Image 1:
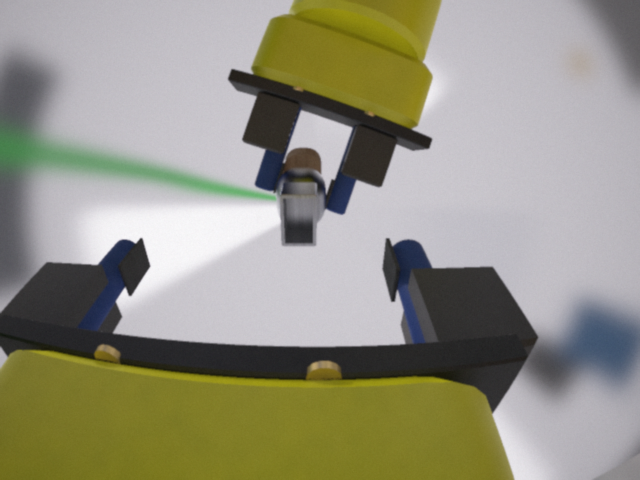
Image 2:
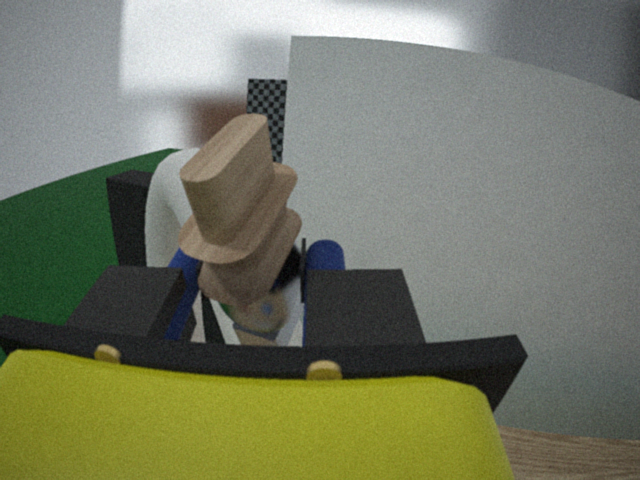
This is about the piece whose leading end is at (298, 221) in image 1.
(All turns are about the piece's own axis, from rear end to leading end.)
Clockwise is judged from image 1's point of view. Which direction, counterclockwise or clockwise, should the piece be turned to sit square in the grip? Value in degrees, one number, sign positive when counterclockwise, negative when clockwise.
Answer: -19
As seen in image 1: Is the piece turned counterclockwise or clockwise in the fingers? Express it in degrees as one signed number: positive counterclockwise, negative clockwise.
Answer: 19
